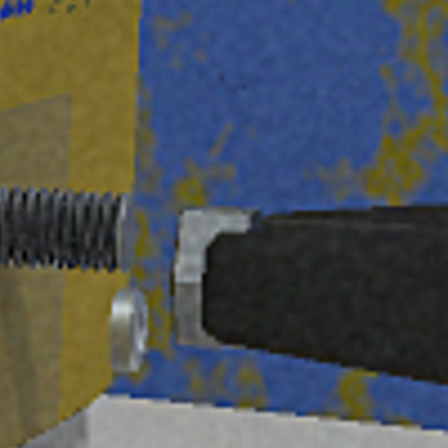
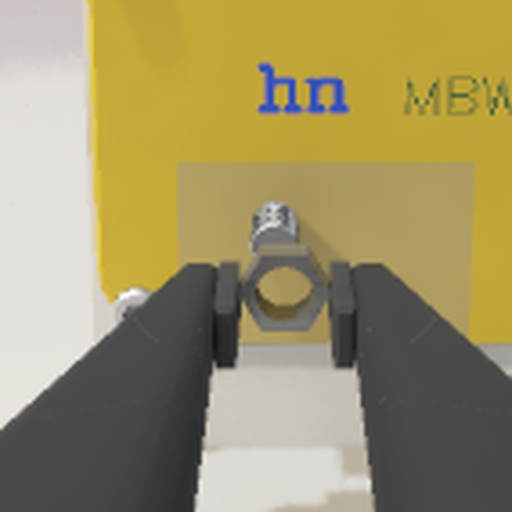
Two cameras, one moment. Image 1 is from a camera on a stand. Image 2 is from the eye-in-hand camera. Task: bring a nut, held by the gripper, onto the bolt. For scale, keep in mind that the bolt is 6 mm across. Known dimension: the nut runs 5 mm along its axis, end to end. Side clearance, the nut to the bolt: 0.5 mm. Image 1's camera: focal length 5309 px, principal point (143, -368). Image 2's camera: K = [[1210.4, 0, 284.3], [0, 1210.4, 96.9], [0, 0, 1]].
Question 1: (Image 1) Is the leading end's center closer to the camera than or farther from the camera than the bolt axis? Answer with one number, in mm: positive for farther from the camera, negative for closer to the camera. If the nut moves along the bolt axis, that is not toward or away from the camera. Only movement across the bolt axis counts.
2

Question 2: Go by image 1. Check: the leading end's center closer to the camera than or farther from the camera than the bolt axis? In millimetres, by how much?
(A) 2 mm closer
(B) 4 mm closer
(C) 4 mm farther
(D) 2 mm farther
D

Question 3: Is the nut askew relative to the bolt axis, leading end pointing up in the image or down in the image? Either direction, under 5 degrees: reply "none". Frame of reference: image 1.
none

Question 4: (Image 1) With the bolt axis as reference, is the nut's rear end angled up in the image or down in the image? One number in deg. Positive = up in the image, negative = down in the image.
0
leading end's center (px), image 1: (182, 274)
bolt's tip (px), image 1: (129, 233)
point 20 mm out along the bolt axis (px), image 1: (405, 248)
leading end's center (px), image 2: (284, 279)
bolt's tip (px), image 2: (273, 246)
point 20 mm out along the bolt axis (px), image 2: (272, 308)
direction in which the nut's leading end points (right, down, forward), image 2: [0.00, -0.22, 0.98]
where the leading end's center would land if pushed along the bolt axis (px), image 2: (284, 268)
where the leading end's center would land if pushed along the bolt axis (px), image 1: (131, 271)

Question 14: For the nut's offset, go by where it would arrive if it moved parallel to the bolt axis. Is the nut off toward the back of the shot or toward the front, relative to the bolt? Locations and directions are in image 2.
Toward the back

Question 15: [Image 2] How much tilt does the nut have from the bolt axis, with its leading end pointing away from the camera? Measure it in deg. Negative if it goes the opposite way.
0
